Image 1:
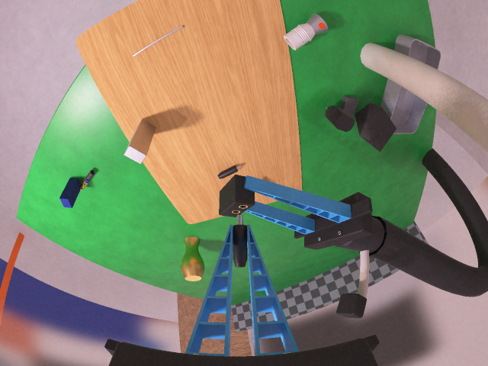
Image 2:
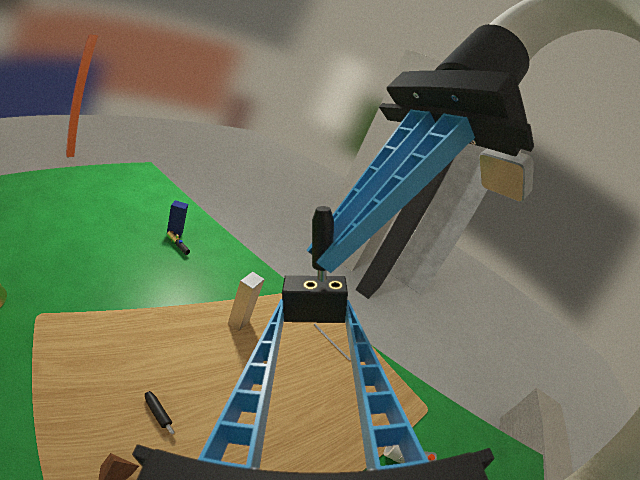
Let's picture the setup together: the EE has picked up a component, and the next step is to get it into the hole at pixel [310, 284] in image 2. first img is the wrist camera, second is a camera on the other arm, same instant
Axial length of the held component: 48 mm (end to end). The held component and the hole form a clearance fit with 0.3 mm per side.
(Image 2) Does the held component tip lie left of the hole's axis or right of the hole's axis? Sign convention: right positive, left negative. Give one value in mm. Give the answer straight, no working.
7
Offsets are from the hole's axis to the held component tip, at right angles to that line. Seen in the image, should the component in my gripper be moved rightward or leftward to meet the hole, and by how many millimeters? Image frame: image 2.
Leftward, 7 mm
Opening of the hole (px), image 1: [236, 211]
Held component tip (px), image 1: [240, 214]
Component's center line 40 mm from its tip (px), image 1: [240, 258]
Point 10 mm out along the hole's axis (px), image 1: [236, 222]
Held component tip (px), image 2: [321, 280]
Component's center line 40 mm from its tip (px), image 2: [323, 221]
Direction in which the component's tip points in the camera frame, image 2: [-0.01, 0.89, 0.46]
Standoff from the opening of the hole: 4 mm
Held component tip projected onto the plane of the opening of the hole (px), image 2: [321, 285]
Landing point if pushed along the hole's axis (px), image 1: [239, 209]
